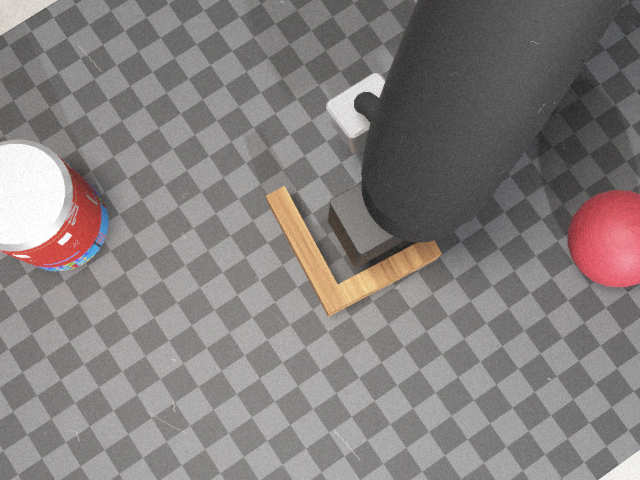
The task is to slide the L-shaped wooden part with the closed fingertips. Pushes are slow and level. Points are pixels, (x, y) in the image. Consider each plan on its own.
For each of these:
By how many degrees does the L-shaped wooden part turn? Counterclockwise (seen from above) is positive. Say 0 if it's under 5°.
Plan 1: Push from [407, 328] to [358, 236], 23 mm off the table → 21
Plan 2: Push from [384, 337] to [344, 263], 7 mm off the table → 0
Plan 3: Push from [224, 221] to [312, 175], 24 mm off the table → -30
